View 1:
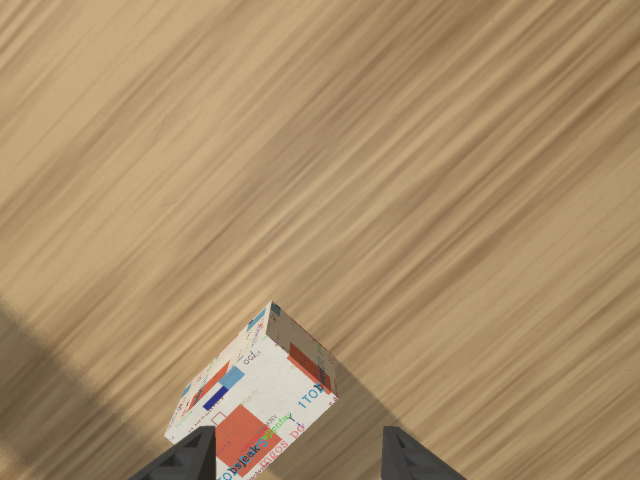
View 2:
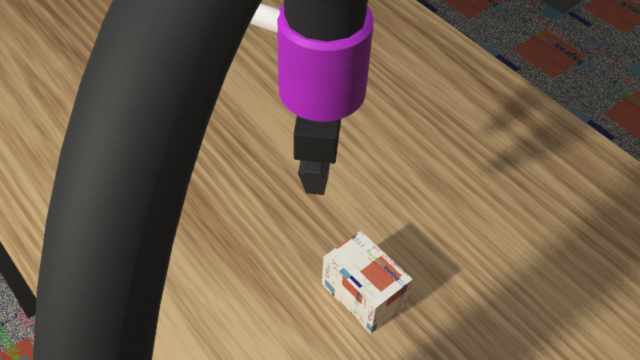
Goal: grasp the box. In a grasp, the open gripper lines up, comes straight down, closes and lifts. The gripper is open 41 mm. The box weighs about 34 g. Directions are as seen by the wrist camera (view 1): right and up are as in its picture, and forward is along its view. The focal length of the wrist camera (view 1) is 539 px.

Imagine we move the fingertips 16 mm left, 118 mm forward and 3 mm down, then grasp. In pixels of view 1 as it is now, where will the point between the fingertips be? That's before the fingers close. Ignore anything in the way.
[274, 359]

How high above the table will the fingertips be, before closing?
30 mm

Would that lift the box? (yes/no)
no
